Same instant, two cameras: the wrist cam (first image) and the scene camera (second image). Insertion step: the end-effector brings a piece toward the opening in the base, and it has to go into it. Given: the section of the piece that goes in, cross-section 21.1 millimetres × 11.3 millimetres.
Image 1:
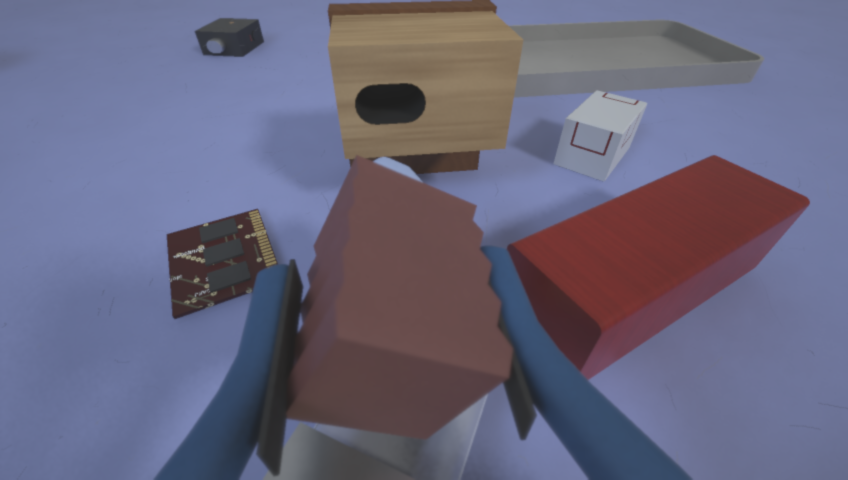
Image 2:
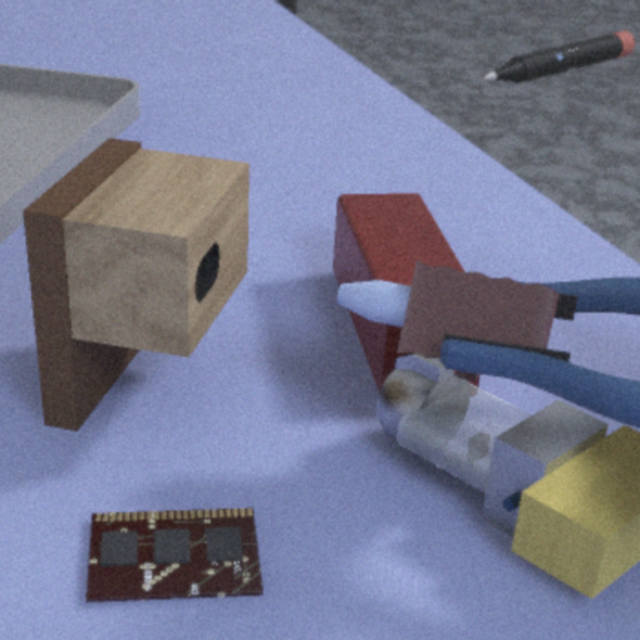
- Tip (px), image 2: [342, 294]
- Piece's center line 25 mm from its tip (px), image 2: [427, 311]
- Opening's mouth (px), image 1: [390, 104]
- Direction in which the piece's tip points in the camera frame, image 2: [-0.94, -0.22, 0.25]
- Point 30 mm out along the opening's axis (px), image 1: [398, 150]
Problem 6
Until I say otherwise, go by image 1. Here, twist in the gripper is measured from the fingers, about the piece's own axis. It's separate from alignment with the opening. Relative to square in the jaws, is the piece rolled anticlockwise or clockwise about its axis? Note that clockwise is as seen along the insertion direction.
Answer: Clockwise
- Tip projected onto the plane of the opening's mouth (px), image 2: [205, 273]
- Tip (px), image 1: [393, 170]
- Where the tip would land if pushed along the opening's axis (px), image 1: [383, 102]
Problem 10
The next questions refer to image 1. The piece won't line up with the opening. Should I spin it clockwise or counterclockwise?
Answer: Spin it 28° counterclockwise.
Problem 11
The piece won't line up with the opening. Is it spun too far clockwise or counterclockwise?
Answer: It's spun 28° too far clockwise.
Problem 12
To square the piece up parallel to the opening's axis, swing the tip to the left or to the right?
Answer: Left
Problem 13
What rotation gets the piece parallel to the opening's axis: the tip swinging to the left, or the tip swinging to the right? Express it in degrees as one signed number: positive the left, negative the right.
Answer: 5
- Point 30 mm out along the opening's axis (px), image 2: [306, 287]
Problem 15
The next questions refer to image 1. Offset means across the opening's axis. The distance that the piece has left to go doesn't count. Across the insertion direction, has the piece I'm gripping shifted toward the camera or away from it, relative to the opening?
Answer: It has shifted toward the camera.
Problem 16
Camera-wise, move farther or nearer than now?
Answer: Farther
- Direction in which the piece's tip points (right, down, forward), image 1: [-0.05, -0.68, 0.73]
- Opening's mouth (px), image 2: [207, 272]
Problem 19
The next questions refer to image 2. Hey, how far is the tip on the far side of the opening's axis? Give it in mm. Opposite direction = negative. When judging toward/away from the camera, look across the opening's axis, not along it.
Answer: -2
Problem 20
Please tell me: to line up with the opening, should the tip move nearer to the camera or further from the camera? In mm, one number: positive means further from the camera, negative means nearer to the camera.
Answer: 2
